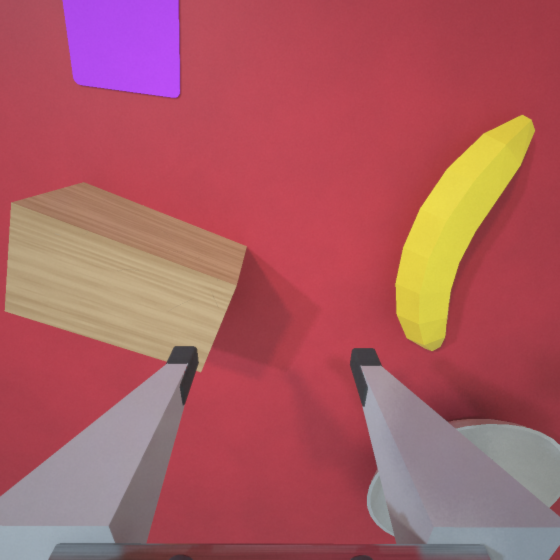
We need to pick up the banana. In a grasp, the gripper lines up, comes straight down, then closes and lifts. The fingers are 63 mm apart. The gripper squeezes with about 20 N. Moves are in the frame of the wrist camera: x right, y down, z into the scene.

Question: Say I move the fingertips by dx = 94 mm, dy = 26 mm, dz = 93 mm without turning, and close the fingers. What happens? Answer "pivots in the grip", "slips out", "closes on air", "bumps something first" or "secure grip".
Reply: closes on air

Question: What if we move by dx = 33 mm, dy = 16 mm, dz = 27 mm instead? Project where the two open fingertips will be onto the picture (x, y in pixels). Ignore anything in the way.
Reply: [277, 374] and [403, 375]

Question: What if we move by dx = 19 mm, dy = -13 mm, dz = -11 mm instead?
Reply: [242, 327] and [407, 329]

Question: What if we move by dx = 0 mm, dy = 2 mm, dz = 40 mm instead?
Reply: [217, 341] and [334, 343]

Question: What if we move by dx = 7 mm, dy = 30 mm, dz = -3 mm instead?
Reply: [214, 431] and [369, 432]
